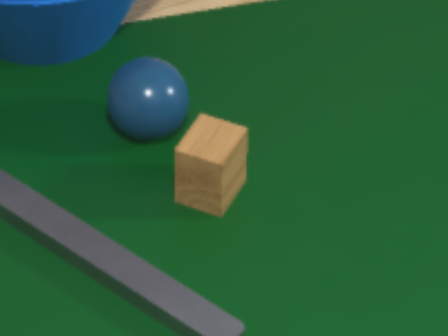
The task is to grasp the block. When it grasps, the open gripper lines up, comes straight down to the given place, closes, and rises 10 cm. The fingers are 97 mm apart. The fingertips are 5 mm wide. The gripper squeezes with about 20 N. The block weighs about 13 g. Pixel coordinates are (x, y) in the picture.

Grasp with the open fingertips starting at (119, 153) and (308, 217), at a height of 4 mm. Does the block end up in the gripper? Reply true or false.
true
